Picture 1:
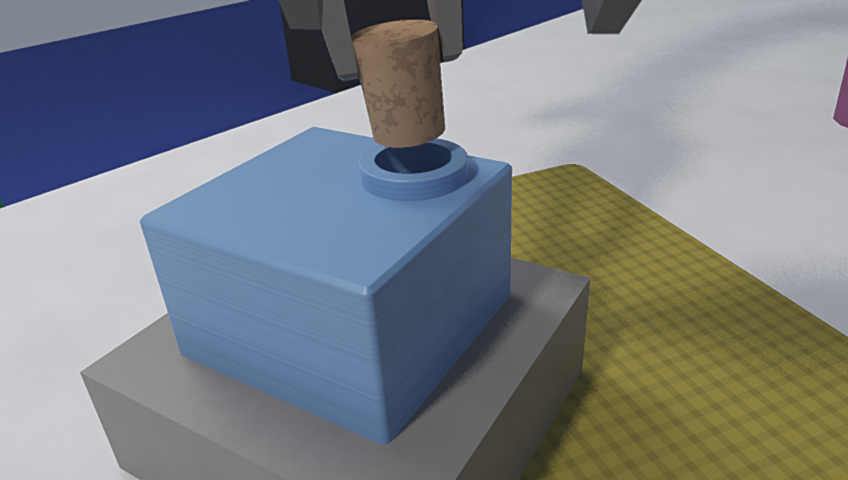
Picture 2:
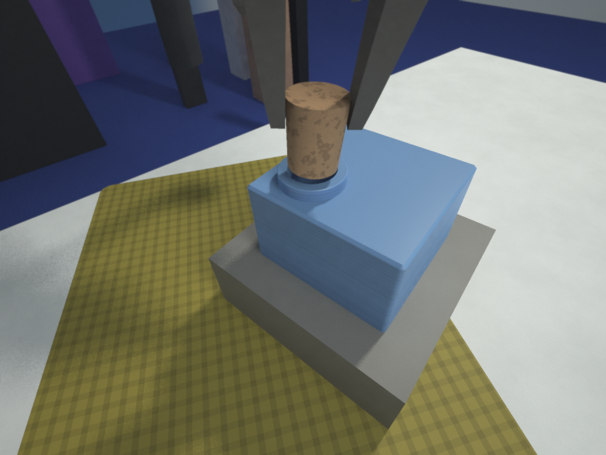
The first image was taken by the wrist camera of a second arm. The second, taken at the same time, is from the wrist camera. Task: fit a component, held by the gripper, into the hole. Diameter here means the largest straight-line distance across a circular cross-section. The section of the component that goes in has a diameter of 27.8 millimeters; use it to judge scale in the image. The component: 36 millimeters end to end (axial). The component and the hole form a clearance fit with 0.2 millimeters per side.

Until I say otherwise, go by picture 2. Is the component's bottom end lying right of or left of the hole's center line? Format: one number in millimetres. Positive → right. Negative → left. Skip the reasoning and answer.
0
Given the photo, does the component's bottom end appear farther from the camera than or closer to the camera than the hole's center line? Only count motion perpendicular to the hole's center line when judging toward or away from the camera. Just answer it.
closer
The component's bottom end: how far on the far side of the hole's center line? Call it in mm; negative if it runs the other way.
-6
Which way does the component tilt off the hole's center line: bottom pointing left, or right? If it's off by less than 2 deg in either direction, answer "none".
left
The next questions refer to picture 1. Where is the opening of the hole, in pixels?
(413, 157)
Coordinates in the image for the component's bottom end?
(409, 132)
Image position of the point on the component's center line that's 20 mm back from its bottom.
(400, 78)
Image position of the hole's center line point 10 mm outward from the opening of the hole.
(411, 130)
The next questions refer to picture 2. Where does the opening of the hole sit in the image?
(312, 168)
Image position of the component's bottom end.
(312, 163)
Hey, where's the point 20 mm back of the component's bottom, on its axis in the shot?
(315, 128)
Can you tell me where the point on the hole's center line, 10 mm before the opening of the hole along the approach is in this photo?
(312, 152)
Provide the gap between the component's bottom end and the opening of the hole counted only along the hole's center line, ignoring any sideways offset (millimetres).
7
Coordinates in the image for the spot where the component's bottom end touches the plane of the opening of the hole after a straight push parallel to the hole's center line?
(313, 175)
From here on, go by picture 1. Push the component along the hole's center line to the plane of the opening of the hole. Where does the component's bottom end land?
(410, 150)
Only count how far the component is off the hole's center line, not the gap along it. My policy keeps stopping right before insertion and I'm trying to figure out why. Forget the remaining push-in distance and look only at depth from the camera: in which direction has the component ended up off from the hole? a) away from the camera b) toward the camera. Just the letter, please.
a
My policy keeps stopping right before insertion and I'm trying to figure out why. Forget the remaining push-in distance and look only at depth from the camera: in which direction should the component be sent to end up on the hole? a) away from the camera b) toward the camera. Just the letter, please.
b
